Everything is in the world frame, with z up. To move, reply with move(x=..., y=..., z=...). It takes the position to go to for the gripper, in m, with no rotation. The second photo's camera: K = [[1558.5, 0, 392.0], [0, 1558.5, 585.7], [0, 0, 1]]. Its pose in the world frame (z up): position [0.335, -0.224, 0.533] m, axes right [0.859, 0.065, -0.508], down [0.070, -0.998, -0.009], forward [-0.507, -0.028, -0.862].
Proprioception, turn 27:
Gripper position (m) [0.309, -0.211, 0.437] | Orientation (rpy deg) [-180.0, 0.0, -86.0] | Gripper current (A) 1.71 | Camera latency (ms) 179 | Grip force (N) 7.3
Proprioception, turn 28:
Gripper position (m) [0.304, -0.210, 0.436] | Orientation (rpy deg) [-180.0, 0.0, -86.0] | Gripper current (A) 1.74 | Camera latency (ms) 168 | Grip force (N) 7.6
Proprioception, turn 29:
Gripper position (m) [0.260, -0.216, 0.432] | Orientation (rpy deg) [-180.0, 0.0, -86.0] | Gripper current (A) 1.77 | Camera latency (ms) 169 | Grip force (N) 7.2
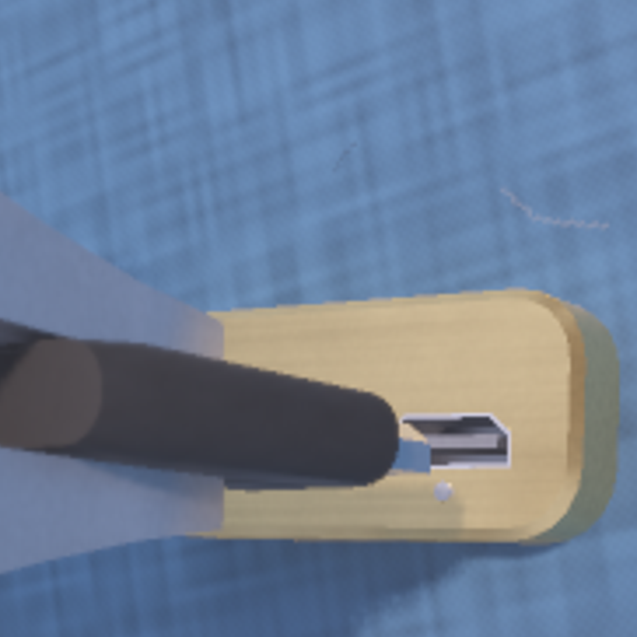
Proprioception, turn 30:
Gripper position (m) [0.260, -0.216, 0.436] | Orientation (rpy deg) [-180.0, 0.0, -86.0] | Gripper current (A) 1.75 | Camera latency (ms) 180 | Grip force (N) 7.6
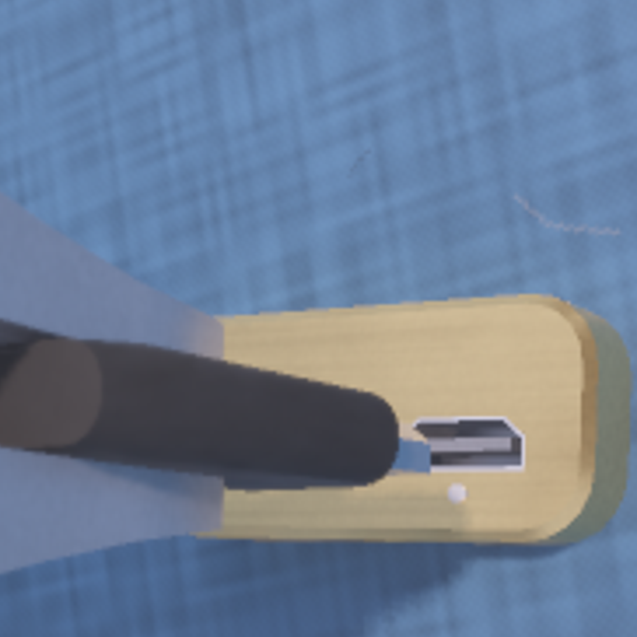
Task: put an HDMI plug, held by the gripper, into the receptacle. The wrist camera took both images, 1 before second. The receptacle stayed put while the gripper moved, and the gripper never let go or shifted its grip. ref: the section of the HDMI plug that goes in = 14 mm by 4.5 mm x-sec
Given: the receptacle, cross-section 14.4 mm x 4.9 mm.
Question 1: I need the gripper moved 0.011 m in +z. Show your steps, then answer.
Now at [0.260, -0.216, 0.436]
Move by [0.000, 0.000, 0.011]
x: 0.260 + 0.000 = 0.260
y: -0.216 + 0.000 = -0.216
z: 0.436 + 0.011 = 0.447
Answer: move(x=0.260, y=-0.216, z=0.447)
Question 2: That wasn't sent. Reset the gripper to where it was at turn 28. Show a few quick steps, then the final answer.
Now at [0.260, -0.216, 0.436]
Move by [0.044, 0.006, 0.000]
x: 0.260 + 0.044 = 0.304
y: -0.216 + 0.006 = -0.210
z: 0.436 + 0.000 = 0.436
Answer: move(x=0.304, y=-0.210, z=0.436)
